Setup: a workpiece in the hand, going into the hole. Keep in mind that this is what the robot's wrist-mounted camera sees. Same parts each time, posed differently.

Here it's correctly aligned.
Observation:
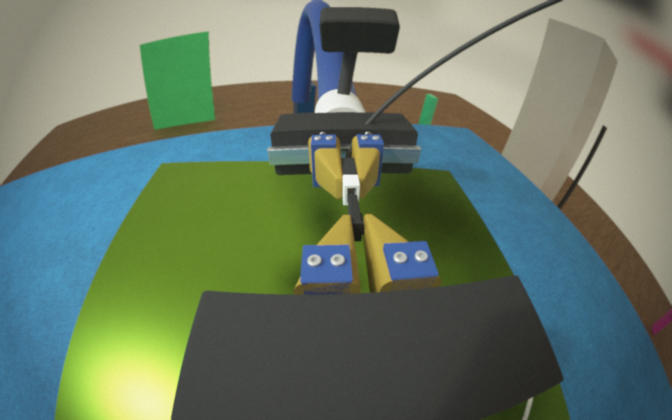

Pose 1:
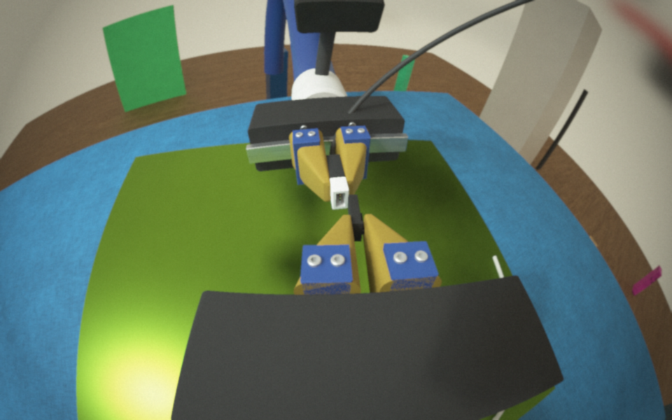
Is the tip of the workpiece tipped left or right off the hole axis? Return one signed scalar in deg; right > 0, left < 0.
4
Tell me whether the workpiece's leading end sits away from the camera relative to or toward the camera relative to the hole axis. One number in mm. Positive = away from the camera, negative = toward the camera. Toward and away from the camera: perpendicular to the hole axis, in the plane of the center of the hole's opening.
2.2
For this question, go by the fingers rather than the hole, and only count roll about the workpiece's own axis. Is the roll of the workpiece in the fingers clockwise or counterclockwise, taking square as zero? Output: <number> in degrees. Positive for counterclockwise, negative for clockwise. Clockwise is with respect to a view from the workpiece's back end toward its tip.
0
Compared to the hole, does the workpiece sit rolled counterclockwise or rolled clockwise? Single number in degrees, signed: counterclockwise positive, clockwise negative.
0
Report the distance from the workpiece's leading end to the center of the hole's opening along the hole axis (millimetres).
1.3

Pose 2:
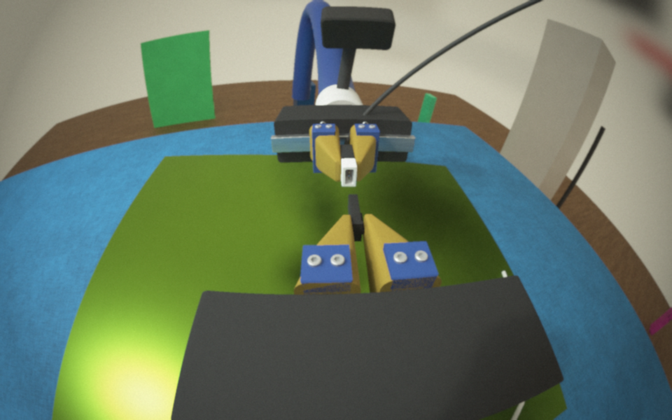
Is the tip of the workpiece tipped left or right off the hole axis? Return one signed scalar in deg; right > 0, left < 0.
0
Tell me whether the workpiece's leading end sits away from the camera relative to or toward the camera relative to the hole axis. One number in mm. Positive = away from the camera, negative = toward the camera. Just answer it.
2.5
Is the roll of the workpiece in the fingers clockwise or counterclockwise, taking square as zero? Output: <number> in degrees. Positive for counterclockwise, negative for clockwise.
0
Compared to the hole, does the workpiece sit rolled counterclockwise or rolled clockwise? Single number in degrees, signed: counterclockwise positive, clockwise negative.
0
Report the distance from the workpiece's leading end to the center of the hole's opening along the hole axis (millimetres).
22.4

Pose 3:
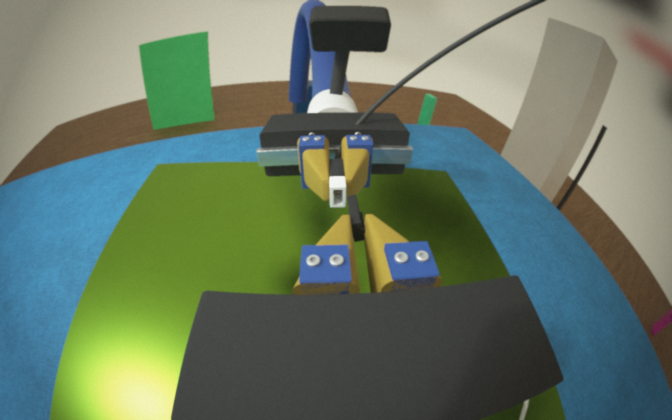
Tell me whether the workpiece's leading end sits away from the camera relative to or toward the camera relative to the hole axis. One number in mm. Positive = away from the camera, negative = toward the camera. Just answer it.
2.0
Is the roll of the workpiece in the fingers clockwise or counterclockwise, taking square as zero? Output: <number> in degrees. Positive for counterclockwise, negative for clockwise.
14
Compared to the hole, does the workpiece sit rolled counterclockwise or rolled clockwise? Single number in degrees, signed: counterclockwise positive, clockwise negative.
14
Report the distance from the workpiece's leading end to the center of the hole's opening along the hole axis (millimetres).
3.4

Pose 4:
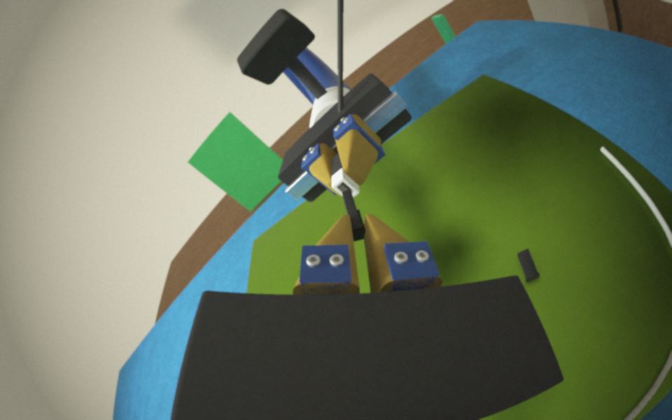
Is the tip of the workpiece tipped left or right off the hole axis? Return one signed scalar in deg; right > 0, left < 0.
-7
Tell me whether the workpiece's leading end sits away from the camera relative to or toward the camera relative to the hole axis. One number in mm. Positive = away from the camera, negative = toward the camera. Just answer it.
-1.5
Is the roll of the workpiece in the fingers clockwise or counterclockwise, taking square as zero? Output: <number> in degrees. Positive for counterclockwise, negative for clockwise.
9
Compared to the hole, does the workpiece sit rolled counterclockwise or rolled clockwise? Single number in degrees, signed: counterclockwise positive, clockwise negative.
-34
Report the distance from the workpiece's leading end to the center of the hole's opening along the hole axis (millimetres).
8.5

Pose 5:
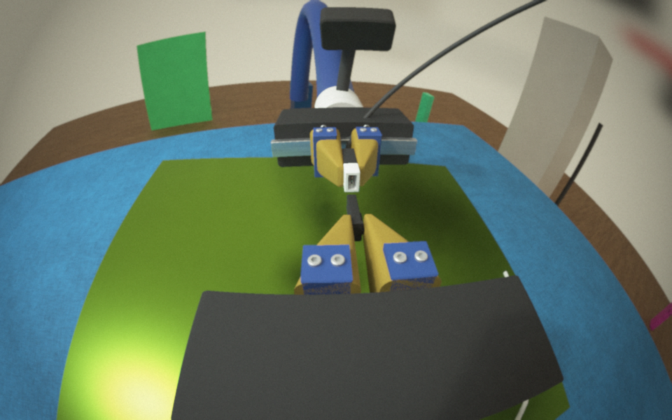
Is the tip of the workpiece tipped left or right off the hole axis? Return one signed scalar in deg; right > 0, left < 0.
-1
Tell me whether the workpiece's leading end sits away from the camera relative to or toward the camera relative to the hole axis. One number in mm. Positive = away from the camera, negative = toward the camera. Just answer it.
0.8
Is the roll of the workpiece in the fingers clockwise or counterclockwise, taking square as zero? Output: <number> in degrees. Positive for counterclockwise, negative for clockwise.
0
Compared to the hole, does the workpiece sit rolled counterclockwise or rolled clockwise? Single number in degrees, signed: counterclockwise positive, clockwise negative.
0
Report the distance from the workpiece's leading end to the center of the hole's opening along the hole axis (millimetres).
18.3

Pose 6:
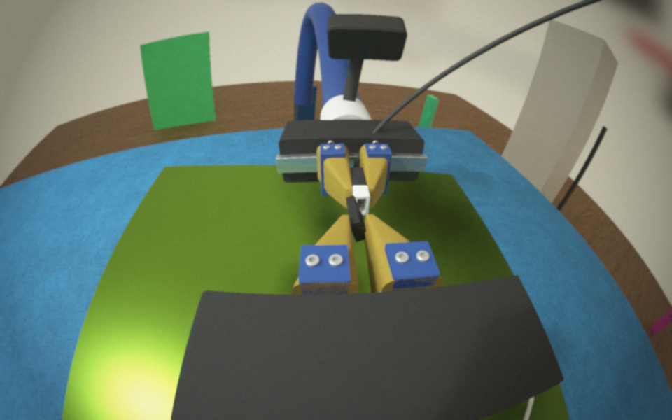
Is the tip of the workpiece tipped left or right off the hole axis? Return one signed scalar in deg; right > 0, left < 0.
-2
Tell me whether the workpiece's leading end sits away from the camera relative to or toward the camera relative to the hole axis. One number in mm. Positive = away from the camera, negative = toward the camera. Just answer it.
-6.5
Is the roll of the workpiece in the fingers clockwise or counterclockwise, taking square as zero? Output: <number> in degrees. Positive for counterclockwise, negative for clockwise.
20
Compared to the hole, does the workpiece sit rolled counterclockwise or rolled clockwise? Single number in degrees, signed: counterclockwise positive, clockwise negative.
19
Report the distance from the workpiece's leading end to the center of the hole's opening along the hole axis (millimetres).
4.4
